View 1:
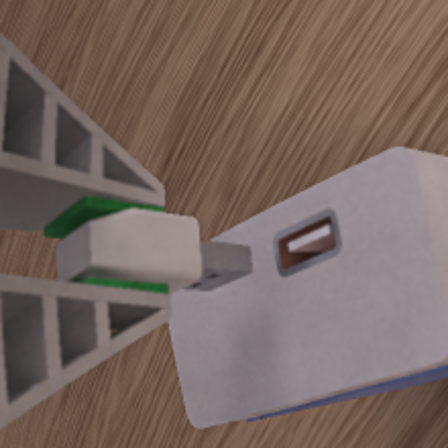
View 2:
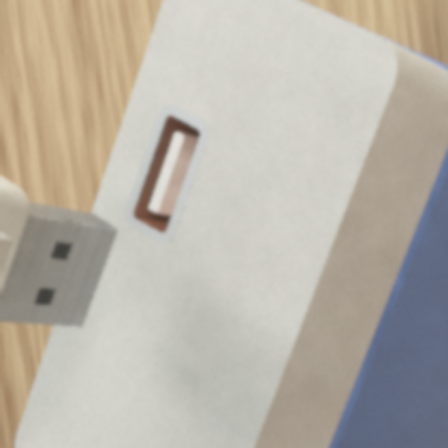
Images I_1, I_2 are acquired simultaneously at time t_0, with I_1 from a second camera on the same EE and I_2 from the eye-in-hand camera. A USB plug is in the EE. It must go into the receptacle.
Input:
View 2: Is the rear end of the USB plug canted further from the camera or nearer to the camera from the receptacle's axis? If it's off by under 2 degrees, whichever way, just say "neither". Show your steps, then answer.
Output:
If it were straight, the USB plug would be seen about 48° from end-on
It's seen about 52° from end-on
Its rear end leans 52 - 48 = 4° further from the camera, so its tip points nearer to the camera
Answer: further
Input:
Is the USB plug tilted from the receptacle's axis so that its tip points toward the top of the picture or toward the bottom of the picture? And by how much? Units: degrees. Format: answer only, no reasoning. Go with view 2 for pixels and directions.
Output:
2 degrees down
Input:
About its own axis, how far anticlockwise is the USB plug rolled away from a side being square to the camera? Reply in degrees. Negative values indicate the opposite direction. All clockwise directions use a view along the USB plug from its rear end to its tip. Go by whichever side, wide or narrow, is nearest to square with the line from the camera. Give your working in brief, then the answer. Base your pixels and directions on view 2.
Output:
Across its tip, its midline runs from (71, 319) to (107, 221)
Square to the camera, that would run from (84, 324) to (94, 216)
So it's rolled about 20° clockwise
Answer: -20
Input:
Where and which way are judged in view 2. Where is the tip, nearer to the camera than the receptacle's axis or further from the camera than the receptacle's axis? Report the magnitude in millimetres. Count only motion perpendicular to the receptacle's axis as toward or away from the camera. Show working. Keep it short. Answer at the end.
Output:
View 2: tip at (89, 270), receptacle at (166, 174)
View 1: tip at (229, 269), receptacle at (305, 243)
Let g be the gap along the axis, d the offset away from view 2's camera, and s the offset downward in view 2
s ≈ 11.9 mm
In view 2 it looks 6.1 mm out along the axis: 0.7 g + 0.71 d - 0.05 s = 6.1
In view 1 it looks 4.4 mm across the axis (down is positive): -0.81 d + 0.58 s = 4.4
Solving: g = 6.4 mm, d = 3.1 mm
Answer: 3.1 mm further
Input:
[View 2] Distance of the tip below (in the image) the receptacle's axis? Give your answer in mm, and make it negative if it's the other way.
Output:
11.9
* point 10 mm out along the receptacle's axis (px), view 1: (259, 242)
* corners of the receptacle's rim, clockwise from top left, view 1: (277, 240), (330, 214), (337, 247), (282, 271)
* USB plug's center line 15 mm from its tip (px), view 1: (154, 262)
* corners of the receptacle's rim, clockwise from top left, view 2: (167, 113), (202, 130), (165, 235), (132, 216)
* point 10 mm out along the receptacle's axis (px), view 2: (92, 159)
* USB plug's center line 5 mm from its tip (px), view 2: (46, 265)
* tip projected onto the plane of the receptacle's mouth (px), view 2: (135, 274)
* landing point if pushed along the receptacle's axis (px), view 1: (257, 268)
